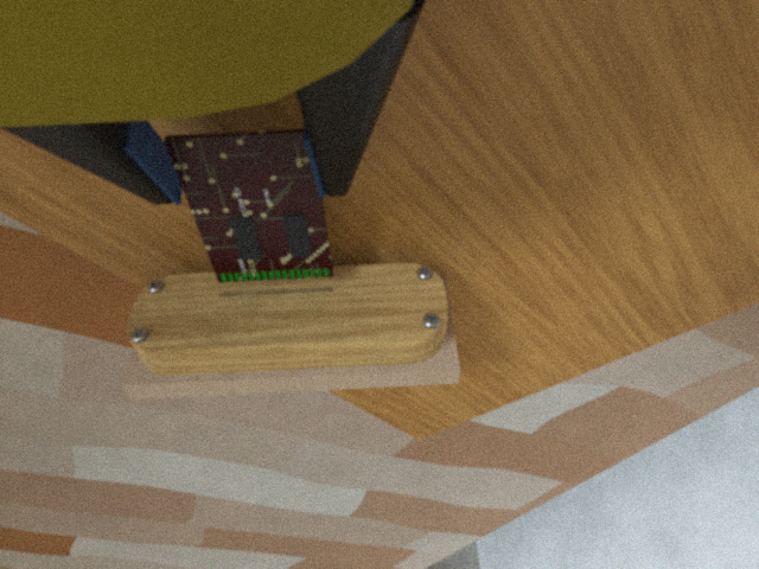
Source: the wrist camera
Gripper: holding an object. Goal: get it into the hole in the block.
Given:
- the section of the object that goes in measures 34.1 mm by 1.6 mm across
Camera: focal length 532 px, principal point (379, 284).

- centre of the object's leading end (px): (276, 278)
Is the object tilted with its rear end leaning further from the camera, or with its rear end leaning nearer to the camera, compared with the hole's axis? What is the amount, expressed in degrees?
0 degrees
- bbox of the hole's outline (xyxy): [219, 286, 333, 297]
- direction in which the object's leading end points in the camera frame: [0.04, 0.67, 0.74]
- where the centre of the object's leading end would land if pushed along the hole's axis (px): (279, 291)
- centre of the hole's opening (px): (276, 291)
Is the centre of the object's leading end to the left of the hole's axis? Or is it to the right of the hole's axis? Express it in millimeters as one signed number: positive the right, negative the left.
0.9
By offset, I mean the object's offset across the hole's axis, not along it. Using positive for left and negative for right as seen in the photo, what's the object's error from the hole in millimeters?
-0.9 mm
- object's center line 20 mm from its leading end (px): (263, 227)
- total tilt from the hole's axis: 0 degrees
